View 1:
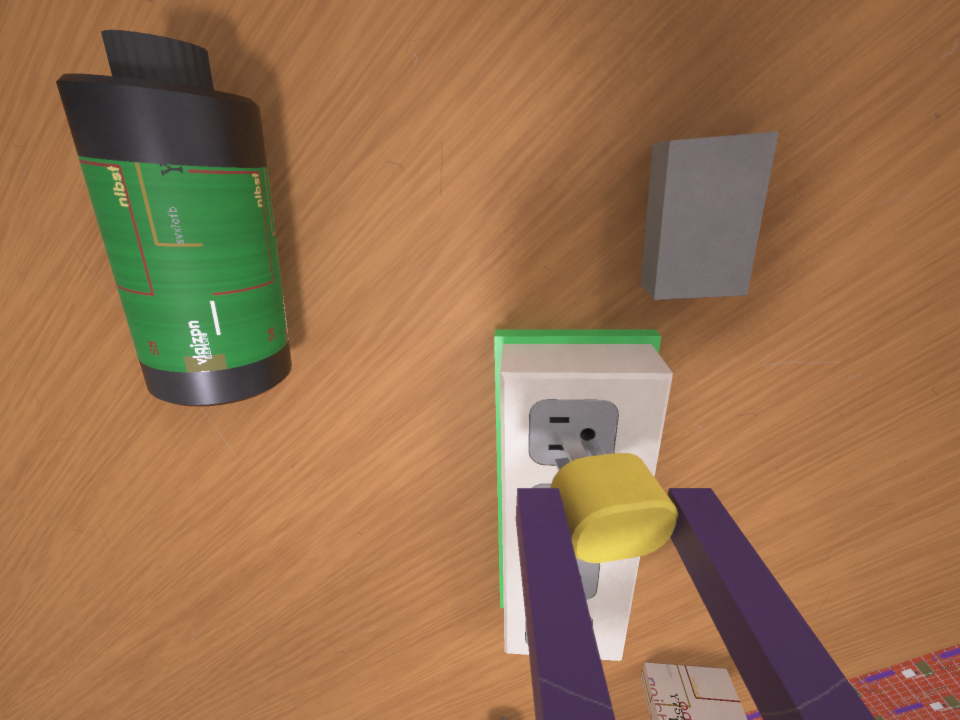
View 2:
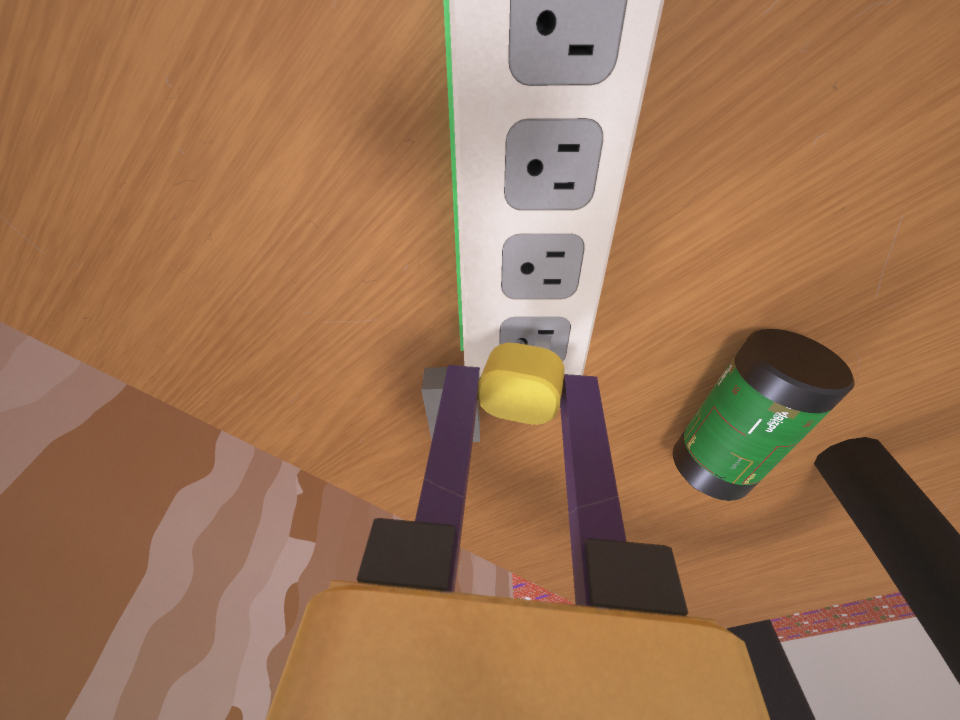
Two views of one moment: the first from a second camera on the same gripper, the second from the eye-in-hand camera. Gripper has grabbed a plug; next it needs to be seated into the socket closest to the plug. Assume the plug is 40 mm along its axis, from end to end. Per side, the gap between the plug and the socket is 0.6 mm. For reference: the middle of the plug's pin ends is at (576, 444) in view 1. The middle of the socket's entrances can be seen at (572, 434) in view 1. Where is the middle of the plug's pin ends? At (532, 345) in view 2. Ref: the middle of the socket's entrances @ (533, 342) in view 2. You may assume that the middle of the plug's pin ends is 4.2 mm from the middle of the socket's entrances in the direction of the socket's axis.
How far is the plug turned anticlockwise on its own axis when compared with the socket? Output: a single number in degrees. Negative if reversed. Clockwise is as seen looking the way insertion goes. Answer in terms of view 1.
-2.0

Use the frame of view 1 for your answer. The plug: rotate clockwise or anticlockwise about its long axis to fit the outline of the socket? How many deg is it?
anticlockwise, 2.0 deg

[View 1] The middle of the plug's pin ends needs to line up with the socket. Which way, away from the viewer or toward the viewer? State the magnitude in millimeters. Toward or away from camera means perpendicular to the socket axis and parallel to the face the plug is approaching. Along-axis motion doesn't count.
toward, 2 mm

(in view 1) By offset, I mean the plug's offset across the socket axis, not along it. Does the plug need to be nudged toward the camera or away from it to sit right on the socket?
Toward it

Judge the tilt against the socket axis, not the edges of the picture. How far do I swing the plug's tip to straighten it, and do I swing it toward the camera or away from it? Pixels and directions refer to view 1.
9.0°, away from the camera

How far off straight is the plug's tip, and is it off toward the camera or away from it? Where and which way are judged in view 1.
9.0°, toward the camera

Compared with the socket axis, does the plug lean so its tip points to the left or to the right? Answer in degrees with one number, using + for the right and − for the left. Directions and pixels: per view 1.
-12.6

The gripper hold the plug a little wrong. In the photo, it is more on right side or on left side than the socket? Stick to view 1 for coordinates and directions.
Right side
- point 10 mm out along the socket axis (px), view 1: (575, 450)
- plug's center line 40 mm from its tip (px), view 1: (626, 535)
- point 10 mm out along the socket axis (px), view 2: (535, 356)
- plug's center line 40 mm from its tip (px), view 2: (516, 400)
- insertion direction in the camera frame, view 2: [0.00, -0.66, 0.75]
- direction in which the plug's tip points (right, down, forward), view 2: [0.25, -0.57, 0.79]
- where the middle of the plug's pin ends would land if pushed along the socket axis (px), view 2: (531, 339)
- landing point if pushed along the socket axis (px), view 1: (575, 438)

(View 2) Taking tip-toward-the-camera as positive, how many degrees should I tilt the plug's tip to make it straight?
8.5 degrees
